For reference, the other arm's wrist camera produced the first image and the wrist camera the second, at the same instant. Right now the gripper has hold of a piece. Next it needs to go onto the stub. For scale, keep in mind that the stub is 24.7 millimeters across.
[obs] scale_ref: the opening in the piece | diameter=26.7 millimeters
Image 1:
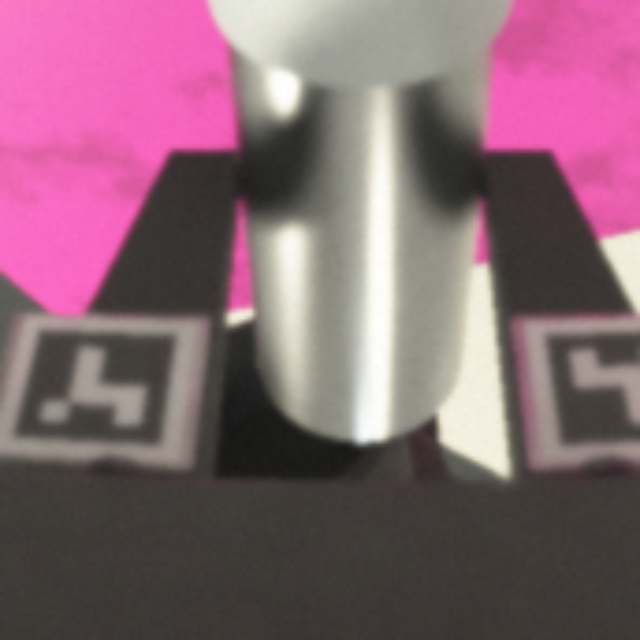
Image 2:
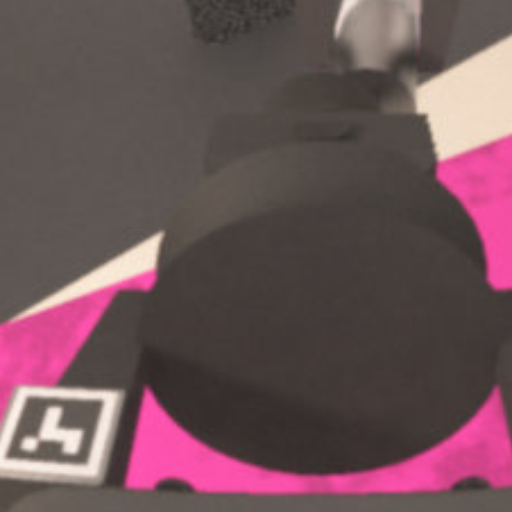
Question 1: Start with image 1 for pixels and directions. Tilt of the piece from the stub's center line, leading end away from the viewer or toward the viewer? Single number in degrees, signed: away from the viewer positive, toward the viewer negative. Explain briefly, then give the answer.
Leading end at (278, 406)
10 mm back along its center line: (290, 444)
If it were straight, that would be at (282, 444)
The difference has a component of 0.8 px toward the viewer
At about 6.35 px/mm, that's 0.8 / 6.35 = 0.1 mm
Its rear end leans asin(0.1 / 10) = 1° that way, so its leading end points away from the viewer
Answer: 1

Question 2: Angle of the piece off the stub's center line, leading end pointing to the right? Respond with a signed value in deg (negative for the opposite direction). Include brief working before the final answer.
Leading end at (278, 406)
10 mm back along its center line: (290, 444)
If it were straight, that would be at (282, 444)
The difference has a component of 8.2 px to the right
At about 7.46 px/mm, that's 8.2 / 7.46 = 1.1 mm
Its rear end leans asin(1.1 / 10) = 6° that way, so its leading end points to the left
Answer: -6
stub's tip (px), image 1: (360, 352)
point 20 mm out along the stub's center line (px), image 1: (360, 433)
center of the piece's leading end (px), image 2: (321, 131)
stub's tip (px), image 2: (368, 113)
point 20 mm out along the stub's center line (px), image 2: (363, 152)
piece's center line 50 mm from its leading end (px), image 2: (321, 257)
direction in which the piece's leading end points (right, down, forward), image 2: [-0.02, -0.52, 0.85]
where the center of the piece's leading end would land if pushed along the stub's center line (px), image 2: (326, 109)
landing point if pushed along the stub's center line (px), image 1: (273, 356)
